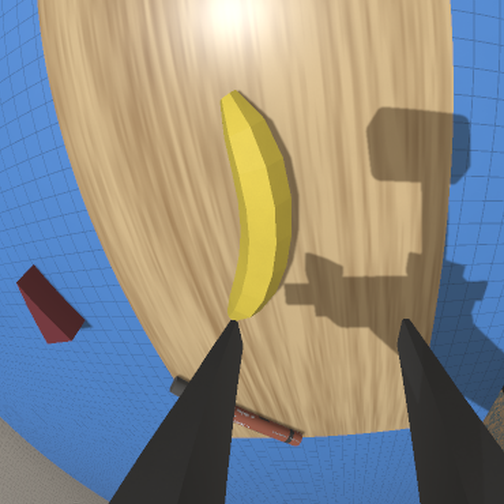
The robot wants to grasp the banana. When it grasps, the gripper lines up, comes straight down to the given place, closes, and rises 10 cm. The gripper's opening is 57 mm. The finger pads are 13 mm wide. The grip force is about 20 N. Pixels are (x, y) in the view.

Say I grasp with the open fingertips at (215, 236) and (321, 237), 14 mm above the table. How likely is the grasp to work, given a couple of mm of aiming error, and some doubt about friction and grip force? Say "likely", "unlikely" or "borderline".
borderline
